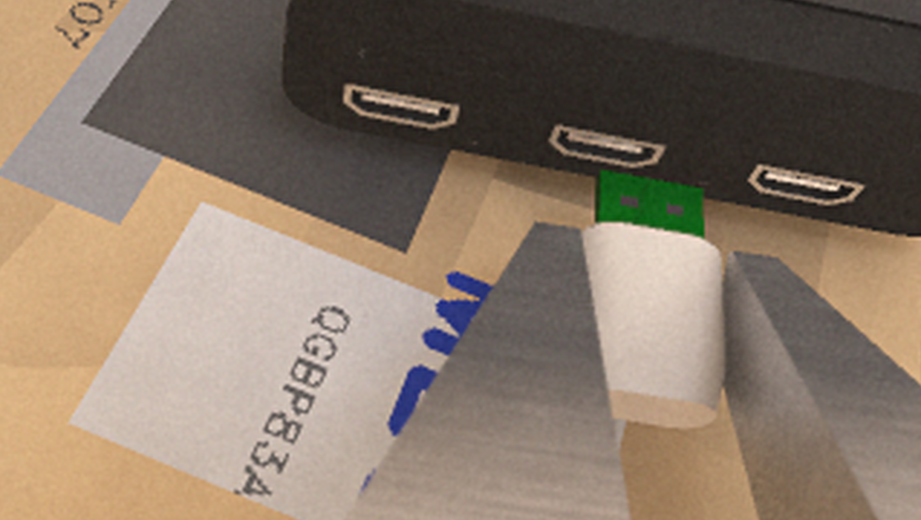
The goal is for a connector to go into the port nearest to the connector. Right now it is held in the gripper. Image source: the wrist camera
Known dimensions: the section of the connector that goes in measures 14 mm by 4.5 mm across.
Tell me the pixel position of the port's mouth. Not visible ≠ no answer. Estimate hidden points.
(604, 148)

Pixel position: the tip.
(647, 186)

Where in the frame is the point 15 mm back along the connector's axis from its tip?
(647, 289)

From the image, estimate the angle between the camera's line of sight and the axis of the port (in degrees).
56.5

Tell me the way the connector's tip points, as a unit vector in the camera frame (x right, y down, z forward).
[0.08, -0.74, 0.67]

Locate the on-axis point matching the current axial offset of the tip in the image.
(602, 209)

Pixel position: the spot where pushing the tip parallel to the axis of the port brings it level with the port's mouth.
(647, 124)

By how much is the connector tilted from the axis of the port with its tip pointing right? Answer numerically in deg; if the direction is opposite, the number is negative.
-0.5

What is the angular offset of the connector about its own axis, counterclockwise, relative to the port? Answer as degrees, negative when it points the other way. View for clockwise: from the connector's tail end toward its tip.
0.0

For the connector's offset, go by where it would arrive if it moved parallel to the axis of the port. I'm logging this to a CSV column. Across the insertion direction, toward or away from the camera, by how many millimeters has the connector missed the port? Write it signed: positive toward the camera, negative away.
6.5

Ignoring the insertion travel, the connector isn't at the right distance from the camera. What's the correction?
Move it farther from the camera.
